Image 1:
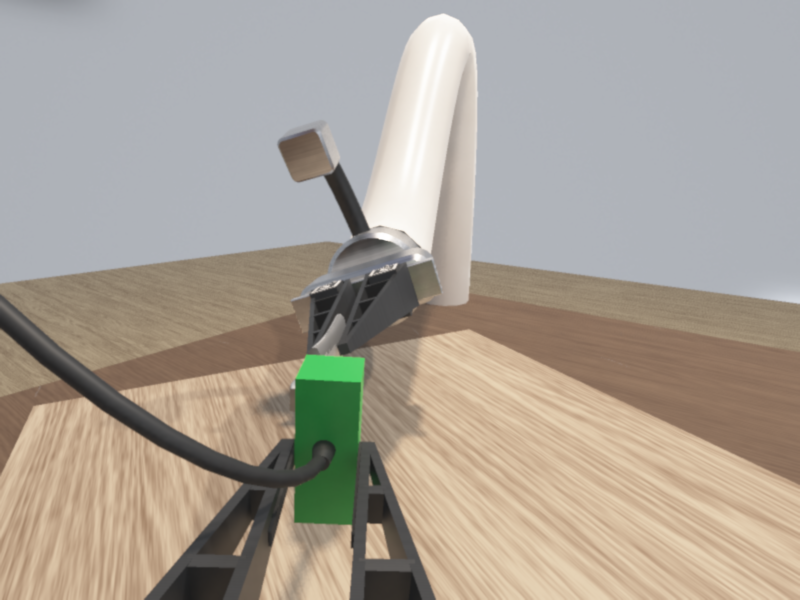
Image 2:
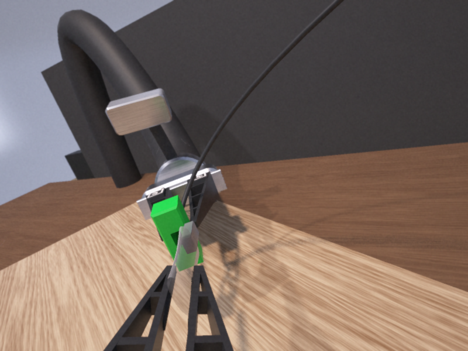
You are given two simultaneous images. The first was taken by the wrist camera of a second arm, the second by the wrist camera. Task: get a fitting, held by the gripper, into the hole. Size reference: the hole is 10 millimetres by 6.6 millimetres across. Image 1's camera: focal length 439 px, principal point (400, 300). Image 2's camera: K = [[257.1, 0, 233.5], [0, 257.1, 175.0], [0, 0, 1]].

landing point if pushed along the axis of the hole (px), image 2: (191, 226)
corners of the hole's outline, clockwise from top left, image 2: (170, 234), (180, 230), (186, 242), (176, 246)

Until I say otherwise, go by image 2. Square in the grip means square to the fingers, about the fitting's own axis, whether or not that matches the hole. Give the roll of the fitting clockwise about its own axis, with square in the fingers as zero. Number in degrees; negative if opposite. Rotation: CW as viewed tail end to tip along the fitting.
-23
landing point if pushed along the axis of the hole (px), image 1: (297, 402)
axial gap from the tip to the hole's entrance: 1.0 mm
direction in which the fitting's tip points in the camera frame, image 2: [-0.07, -0.34, 0.94]
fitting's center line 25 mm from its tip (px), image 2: (188, 251)
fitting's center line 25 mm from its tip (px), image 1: (319, 368)

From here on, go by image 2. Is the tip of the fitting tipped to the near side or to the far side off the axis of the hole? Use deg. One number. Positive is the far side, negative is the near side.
-2
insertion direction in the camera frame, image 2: [-0.18, -0.31, 0.93]
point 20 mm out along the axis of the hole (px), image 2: (177, 257)
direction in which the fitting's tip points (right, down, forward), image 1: [-0.09, 0.26, -0.96]
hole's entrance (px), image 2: (178, 238)
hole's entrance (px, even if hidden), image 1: (332, 416)

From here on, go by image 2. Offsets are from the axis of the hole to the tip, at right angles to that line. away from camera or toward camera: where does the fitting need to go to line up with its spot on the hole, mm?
away from camera, 8.3 mm

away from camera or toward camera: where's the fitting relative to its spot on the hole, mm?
toward camera, 8.3 mm

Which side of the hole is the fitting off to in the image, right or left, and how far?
Right, 8.6 mm
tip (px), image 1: (298, 400)

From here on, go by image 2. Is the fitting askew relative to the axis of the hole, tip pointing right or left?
right

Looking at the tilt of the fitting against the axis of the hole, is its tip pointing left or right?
right
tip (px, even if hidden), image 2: (191, 227)
